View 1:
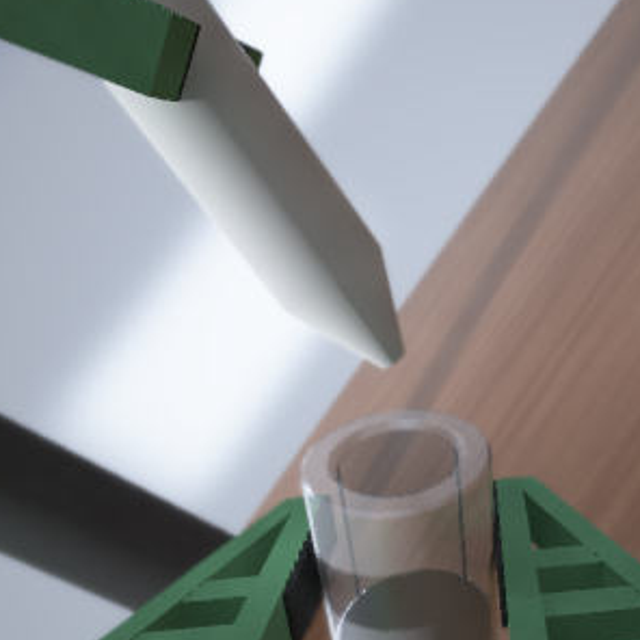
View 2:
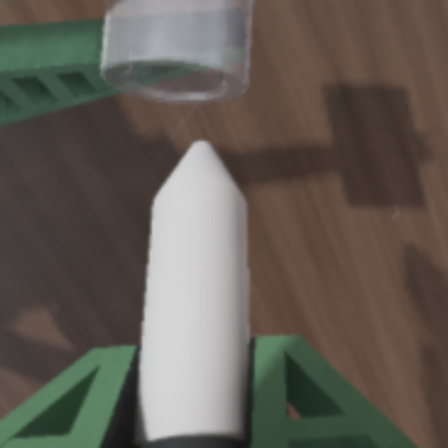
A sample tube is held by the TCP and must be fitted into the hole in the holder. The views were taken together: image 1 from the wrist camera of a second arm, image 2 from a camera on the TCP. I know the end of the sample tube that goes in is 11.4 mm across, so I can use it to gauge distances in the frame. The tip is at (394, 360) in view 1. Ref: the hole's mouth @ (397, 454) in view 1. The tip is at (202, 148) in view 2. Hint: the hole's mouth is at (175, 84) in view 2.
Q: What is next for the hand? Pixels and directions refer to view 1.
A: Swing the sample tube's back end 29° to the right and 11° nearer to the camera, pivoting on its tip. Shift the sample tube 0.8 mm to the left and 4.2 mm nearer to the camera. Then push it straight in.
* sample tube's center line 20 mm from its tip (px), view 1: (269, 191)
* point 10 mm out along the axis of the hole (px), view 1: (387, 367)
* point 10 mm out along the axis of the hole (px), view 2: (169, 156)
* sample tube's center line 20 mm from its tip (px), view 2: (198, 273)
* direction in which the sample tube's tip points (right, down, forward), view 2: [-0.07, -0.76, 0.64]
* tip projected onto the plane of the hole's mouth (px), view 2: (206, 86)
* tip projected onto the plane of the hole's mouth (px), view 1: (402, 432)
